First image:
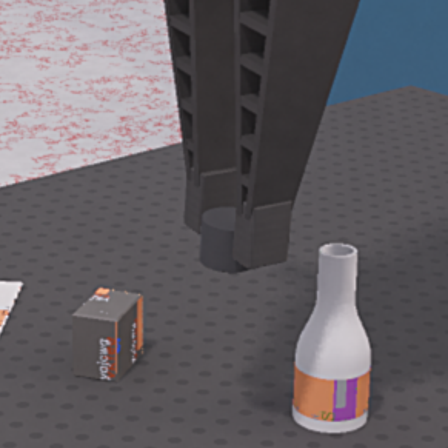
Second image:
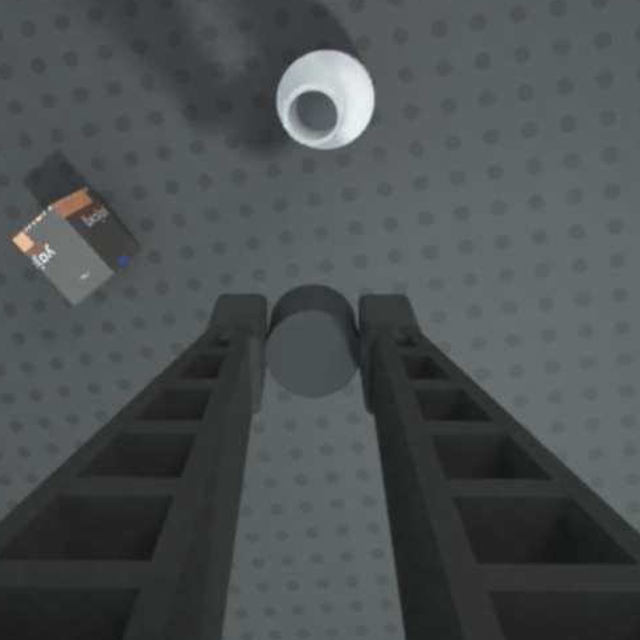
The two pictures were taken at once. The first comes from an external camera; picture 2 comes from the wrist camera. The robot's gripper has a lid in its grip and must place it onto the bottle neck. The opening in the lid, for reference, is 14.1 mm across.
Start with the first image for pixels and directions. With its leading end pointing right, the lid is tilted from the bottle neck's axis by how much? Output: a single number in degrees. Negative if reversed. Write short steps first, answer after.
Leading end at [228, 260]
10 mm back along its center line: [230, 231]
If it were straight, that would be at [228, 230]
The difference has a component of 1.6 px right
At about 3.26 px/mm, that's 1.6 / 3.26 = 0.5 mm
Its tail end leans asin(0.5 / 10) = 3° that way, so its leading end points left
Answer: -3
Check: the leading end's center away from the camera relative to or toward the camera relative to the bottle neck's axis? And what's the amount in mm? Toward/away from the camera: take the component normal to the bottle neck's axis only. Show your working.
Leading end at [228, 260], bottle neck at [338, 250]
Gap along the axis ≈ 4.6 mm
Pushed straight on, it lands at [227, 274]
Its miss has a component of 28.5 px toward the camera
Scale that way ≈ 1.13 px/mm
Offset = 28.5 / 1.13 = 25.2 mm
Answer: 25.2 mm toward
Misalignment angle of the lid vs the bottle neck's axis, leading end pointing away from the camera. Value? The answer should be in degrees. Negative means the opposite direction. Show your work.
Leading end at [228, 260]
10 mm back along its center line: [230, 231]
If it were straight, that would be at [228, 230]
The difference has a component of 0.8 px toward the camera
At about 1.12 px/mm, that's 0.8 / 1.12 = 0.7 mm
Its tail end leans asin(0.7 / 10) = 4° that way, so its leading end points away from the camera
Answer: 4
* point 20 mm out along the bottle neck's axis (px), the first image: [341, 191]
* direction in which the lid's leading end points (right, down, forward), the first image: [-0.08, 0.88, 0.46]
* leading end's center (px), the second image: [312, 323]
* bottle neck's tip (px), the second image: [312, 115]
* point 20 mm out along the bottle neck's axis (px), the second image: [302, 127]
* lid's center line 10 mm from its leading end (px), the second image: [312, 345]
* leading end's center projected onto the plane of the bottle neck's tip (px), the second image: [314, 315]
